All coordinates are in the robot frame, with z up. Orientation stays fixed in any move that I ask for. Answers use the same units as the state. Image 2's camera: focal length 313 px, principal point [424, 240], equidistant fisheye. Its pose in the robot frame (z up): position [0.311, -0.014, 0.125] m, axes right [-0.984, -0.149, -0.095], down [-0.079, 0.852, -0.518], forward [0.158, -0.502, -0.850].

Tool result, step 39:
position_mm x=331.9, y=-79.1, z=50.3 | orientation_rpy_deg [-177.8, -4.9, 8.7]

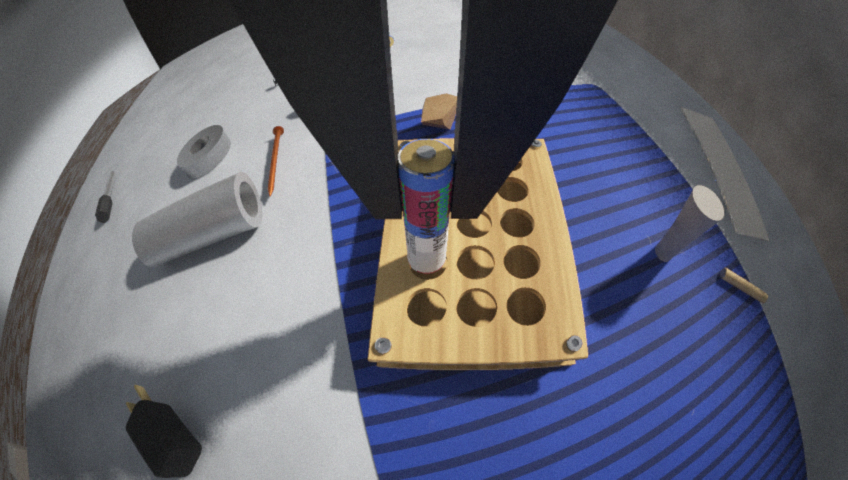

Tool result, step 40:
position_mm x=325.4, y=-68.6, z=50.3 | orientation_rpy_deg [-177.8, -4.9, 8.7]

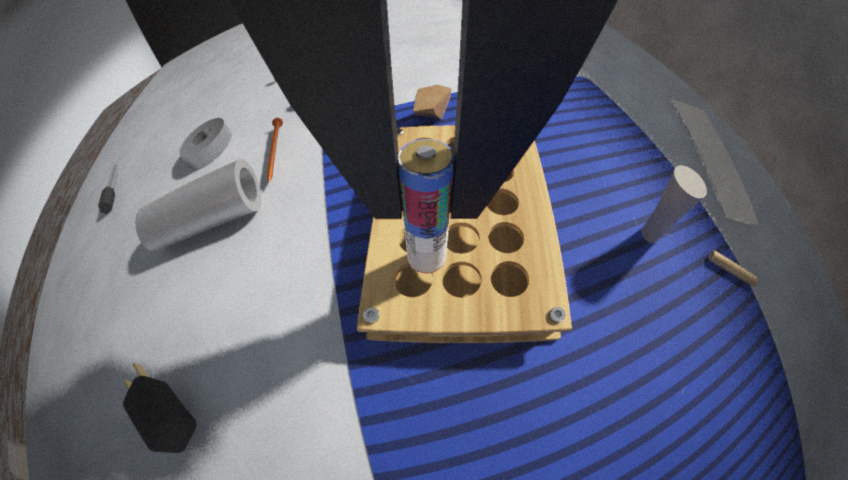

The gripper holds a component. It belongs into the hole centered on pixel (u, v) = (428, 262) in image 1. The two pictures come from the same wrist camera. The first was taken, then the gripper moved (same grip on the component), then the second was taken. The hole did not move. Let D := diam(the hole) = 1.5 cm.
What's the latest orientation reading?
[-177.8, -4.9, 8.7]
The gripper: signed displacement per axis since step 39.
x=-6.5, y=10.5, z=0.0
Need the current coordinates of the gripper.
x=325.4, y=-68.6, z=50.3
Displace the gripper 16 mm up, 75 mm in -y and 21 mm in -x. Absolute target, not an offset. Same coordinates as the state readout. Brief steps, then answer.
Now at x=325.4, y=-68.6, z=50.3
Move by x=-21.0, y=-75.0, z=16.0
x: 325.4 - 21.0 = 304.4
y: -68.6 - 75.0 = -143.6
z: 50.3 + 16.0 = 66.3
Answer: x=304.4, y=-143.6, z=66.3
